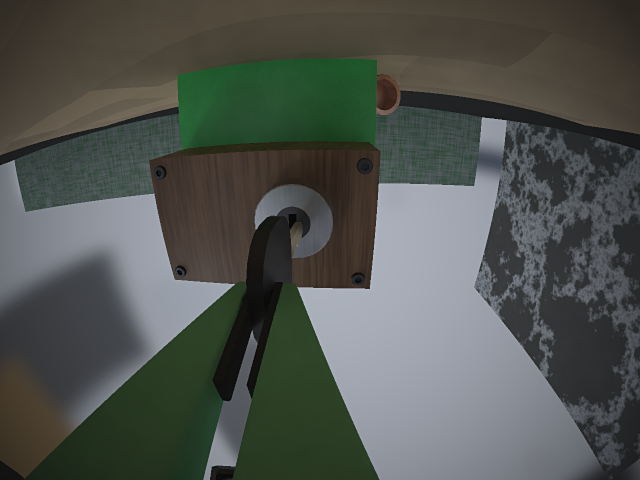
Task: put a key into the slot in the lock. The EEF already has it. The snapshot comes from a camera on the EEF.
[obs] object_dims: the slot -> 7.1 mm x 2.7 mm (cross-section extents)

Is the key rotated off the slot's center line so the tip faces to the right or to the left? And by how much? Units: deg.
right, 4°
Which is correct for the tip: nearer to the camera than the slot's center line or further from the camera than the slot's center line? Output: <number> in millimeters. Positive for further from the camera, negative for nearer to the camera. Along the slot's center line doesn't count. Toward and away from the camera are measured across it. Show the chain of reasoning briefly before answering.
Tip at [299, 228], slot at [292, 223]
Gap along the axis ≈ 1.4 mm
Pushed straight in, it lands at [300, 227]
Its miss has a component of 0.9 px further from the camera
Scale that way ≈ 2.63 px/mm
Offset = 0.9 / 2.63 = 0.3 mm
Answer: 0.3
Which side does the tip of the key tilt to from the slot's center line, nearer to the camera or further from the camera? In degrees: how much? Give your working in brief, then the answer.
If it were straight, the key would be seen about 24° from end-on
It's seen about 20° from end-on
Its back end leans 24 - 20 = 4° nearer to the camera, so its tip points further from the camera
Answer: further, 4°
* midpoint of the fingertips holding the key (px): [268, 291]
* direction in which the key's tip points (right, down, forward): [0.09, -0.34, 0.94]
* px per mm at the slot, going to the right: 2.9
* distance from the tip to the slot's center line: 2.9 mm
